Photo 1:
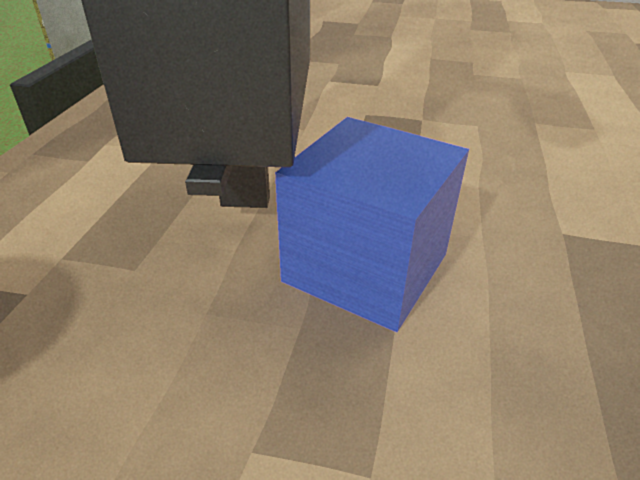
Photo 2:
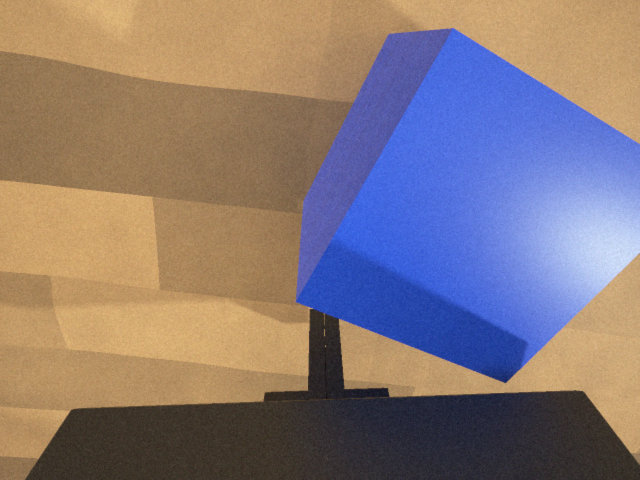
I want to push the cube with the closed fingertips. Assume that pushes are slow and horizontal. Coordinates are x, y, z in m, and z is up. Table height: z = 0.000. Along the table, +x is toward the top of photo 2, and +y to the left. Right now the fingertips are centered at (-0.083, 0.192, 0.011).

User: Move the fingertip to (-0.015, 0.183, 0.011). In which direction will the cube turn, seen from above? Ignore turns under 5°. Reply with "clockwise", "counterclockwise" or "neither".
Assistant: clockwise
